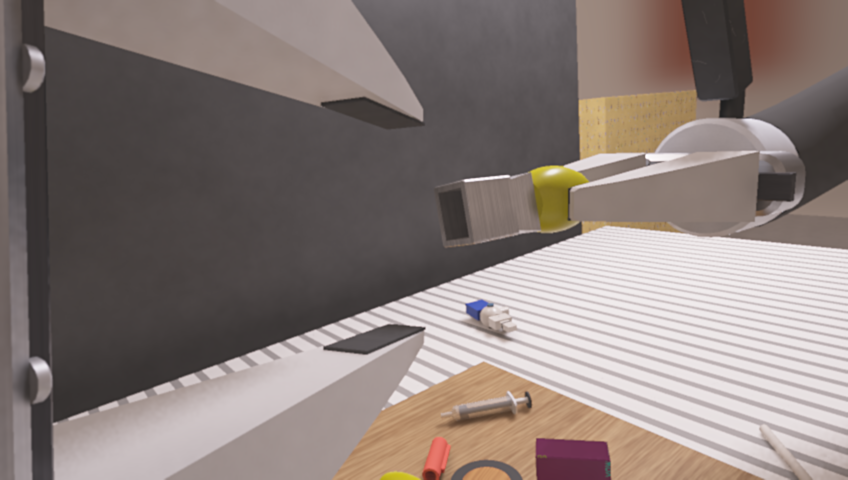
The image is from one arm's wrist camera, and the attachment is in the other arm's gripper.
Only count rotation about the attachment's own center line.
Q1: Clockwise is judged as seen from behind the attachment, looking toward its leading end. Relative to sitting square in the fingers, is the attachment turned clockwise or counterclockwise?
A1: clockwise
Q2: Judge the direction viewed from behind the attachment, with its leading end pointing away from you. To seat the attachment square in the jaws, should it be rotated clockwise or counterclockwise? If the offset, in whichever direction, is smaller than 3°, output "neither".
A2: counterclockwise
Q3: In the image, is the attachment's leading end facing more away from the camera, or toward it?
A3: toward
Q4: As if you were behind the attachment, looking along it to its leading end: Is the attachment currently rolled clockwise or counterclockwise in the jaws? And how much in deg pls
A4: clockwise, 11.3°
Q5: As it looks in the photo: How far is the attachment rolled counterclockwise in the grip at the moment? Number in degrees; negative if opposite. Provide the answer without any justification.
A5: 11.3
